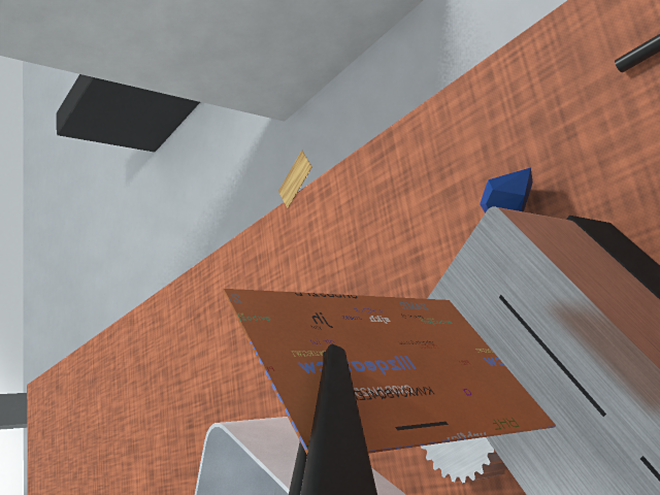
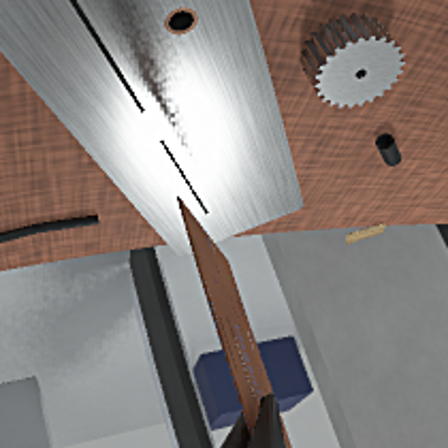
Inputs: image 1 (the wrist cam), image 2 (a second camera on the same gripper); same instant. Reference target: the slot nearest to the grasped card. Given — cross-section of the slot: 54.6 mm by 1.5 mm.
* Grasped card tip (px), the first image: (497,358)
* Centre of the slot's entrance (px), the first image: (548,351)
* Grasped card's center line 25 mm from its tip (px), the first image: (442,359)
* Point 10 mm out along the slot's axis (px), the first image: (530,351)
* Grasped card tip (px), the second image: (205,232)
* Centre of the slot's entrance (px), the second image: (186,180)
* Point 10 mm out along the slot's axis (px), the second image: (192,200)
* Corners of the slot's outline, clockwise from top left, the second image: (159,141), (163,140), (208,212), (205,213)
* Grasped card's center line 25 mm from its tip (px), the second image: (224,292)
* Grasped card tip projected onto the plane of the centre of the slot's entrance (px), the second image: (188,177)
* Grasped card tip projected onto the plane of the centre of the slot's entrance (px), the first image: (549,356)

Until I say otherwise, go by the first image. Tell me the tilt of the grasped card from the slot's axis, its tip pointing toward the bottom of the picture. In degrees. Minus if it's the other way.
0

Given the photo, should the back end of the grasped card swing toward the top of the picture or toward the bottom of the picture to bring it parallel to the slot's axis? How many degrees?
0 degrees

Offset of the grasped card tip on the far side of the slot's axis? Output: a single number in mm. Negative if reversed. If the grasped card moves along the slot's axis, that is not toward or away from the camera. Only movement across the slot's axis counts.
-0.1

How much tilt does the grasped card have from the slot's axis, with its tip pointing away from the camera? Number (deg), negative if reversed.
0

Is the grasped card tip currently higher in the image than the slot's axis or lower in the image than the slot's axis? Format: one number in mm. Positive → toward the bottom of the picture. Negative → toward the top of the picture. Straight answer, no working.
+1.8

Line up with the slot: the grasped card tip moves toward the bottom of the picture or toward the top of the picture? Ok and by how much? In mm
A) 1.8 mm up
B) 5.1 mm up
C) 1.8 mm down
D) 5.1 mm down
A

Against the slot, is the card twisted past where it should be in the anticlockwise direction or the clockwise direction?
anticlockwise

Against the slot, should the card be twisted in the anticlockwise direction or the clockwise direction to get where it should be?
clockwise
